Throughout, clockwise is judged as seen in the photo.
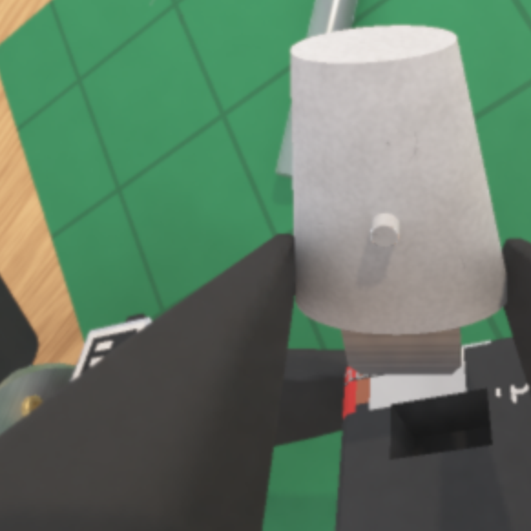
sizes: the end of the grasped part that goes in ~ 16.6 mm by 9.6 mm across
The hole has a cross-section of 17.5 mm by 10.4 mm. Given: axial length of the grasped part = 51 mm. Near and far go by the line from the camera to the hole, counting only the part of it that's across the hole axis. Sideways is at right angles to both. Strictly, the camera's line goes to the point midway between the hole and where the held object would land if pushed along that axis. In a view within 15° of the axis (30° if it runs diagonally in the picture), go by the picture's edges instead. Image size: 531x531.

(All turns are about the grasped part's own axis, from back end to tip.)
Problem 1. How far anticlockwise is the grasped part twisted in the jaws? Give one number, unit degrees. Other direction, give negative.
-6
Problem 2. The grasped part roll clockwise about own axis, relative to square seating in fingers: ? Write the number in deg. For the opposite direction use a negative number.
6
